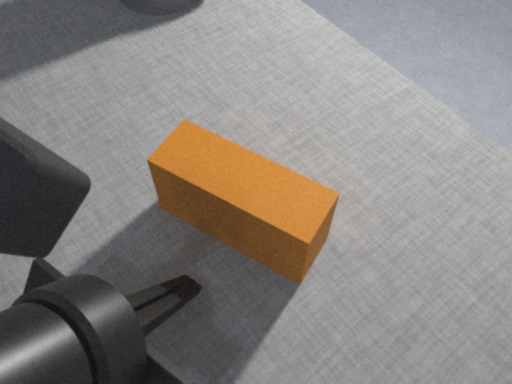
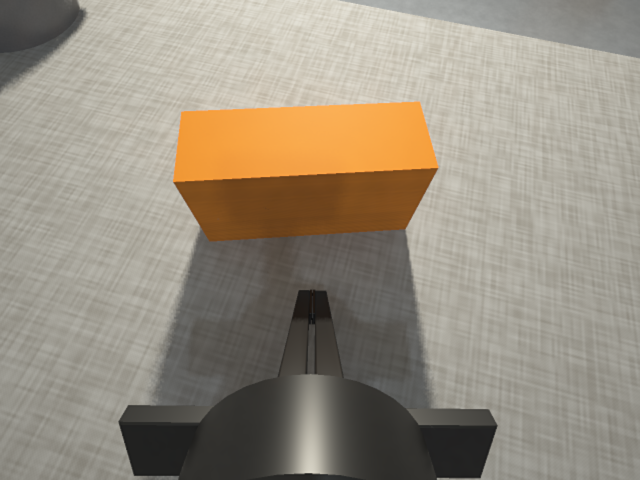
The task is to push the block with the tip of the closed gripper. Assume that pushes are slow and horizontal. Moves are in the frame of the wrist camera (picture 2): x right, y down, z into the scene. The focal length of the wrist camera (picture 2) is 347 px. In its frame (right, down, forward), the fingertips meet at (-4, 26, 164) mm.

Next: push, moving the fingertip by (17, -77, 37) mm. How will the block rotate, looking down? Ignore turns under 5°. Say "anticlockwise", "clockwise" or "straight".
anticlockwise

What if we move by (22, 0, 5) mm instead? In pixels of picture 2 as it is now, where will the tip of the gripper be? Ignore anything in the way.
(358, 292)
